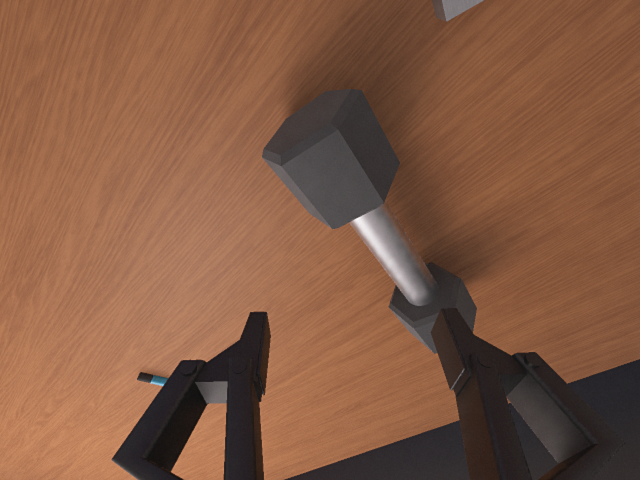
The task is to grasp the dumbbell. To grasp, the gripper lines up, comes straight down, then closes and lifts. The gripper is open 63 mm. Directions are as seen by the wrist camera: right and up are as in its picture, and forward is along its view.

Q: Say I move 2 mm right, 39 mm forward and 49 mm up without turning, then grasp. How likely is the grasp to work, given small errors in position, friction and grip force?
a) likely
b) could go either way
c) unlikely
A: c

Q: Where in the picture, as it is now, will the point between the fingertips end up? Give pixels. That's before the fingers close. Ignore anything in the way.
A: (349, 205)
